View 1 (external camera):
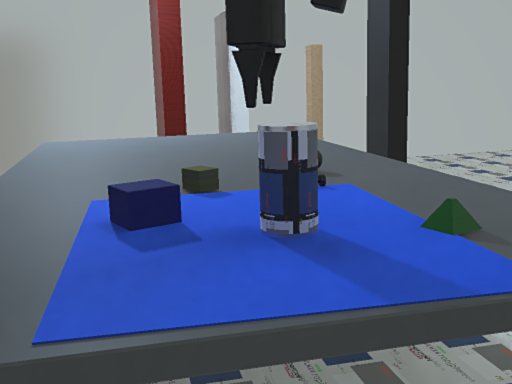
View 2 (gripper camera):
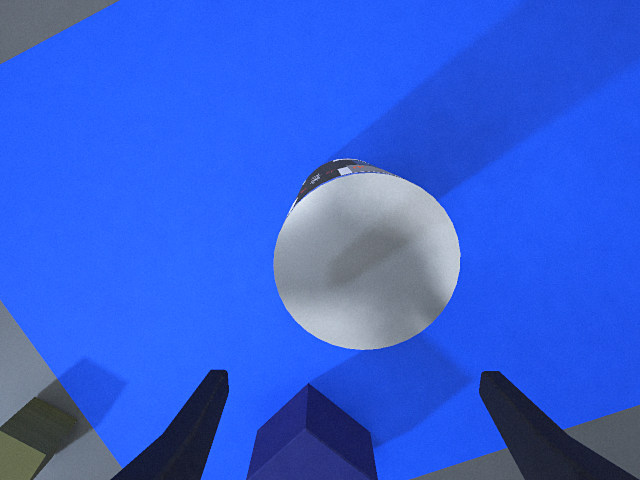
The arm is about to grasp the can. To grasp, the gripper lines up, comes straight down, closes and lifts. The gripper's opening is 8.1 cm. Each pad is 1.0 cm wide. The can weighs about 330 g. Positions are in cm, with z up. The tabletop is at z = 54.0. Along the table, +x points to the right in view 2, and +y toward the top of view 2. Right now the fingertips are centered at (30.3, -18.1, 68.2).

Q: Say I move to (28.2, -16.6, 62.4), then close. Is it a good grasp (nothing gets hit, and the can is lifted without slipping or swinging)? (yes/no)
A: no

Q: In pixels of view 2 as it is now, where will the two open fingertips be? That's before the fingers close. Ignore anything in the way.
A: (214, 271) and (386, 271)

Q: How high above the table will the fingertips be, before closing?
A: 8.4 cm
